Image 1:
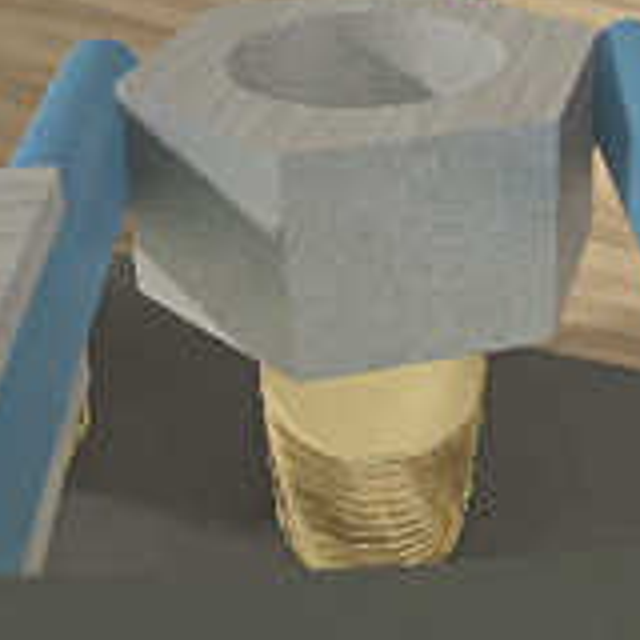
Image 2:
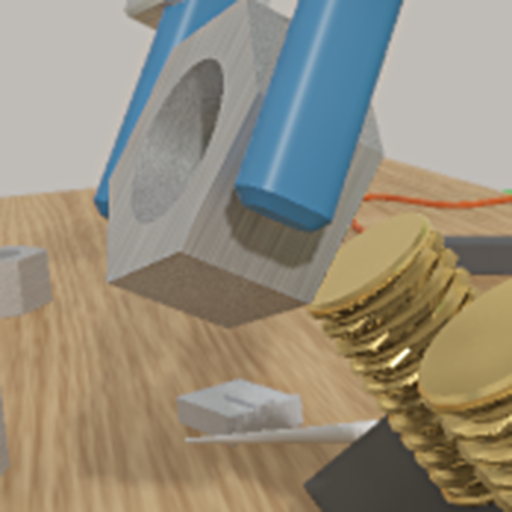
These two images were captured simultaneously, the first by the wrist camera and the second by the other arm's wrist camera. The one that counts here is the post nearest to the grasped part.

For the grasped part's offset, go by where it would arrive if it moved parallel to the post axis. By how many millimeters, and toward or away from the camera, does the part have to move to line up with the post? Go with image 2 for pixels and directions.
1 mm away from the camera.

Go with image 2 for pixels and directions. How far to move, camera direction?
1 mm away from the camera.

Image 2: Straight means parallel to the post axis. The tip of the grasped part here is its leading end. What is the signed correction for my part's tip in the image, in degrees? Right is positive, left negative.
-26°

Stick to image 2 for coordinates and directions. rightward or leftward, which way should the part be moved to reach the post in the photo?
rightward

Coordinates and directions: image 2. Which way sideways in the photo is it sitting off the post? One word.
left

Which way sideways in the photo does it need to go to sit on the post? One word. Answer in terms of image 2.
right

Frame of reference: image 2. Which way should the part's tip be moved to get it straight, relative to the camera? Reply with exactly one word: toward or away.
toward

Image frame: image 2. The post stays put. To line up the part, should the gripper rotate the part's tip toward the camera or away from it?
Rotate the tip 15° toward the camera.

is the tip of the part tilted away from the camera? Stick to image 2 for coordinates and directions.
yes
